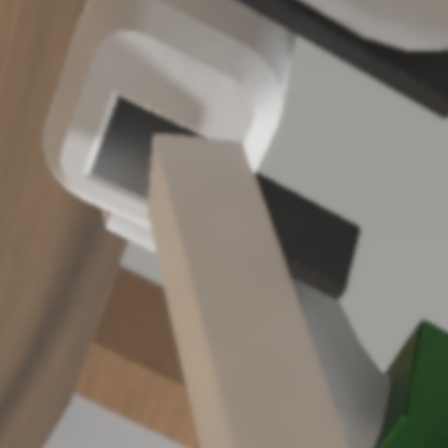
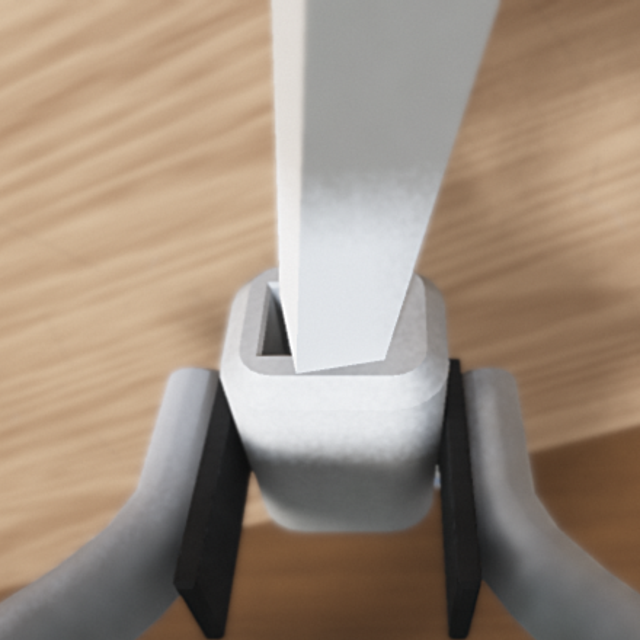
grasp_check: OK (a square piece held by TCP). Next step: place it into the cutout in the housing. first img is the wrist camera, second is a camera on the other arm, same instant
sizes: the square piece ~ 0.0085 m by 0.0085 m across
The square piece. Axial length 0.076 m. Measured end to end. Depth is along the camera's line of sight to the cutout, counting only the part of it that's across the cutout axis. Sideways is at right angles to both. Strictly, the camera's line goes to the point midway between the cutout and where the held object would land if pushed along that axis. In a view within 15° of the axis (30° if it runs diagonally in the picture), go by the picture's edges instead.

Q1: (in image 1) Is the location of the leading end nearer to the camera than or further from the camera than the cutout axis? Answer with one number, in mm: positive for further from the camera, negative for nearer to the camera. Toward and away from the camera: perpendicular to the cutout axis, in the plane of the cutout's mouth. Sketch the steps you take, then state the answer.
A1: Image 1: leading end at x=193, y=176, cutout at x=148, y=158
Image 2: leading end at x=331, y=328, cutout at x=312, y=317
Let g be the gap along the axis, d the offset away from image 1's camera, and s the offset to the right in image 1
s ≈ 4.6 mm
In image 1 it looks -0.1 mm out along the axis: 0.55 g + 0.84 d - 0.03 s = -0.1
In image 2 it looks -1.2 mm out along the axis: 0.69 g + 0.06 d - 0.72 s = -1.2
Solving: g = 3.2 mm, d = -2.1 mm
Answer: -2.1
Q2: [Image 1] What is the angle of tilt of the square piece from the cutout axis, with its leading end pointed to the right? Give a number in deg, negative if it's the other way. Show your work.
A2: Leading end at x=193, y=176
30 mm back along its center line: x=248, y=367
If it were straight, that would be at x=137, y=376
The difference has a component of 101.5 px to the right
At about 12.48 px/mm, that's 101.5 / 12.48 = 8.1 mm
Its rear end leans asin(8.1 / 30) = 16° that way, so its leading end points to the left
Answer: -16
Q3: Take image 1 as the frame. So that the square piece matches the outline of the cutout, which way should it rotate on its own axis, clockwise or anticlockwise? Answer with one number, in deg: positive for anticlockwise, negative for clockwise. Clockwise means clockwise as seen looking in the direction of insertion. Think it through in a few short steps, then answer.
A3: Across its leading end, its midline runs from x=150, y=172 to x=236, y=179
Matched to the cutout, that would run from x=152, y=162 to x=233, y=188
So it's rolled about 14° anticlockwise
Answer: -14
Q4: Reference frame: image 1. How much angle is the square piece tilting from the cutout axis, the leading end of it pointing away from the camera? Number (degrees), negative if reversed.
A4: 7
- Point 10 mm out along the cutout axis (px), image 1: x=129, y=215
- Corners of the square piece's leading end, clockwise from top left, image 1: x=153, y=131, x=242, y=139, x=231, y=217, x=147, y=211
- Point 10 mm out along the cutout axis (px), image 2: x=301, y=241
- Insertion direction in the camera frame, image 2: [0.00, 0.58, 0.82]
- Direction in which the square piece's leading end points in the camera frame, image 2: [-0.14, 0.34, 0.93]
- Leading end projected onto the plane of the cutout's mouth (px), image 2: x=333, y=349
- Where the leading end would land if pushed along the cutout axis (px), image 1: x=198, y=158
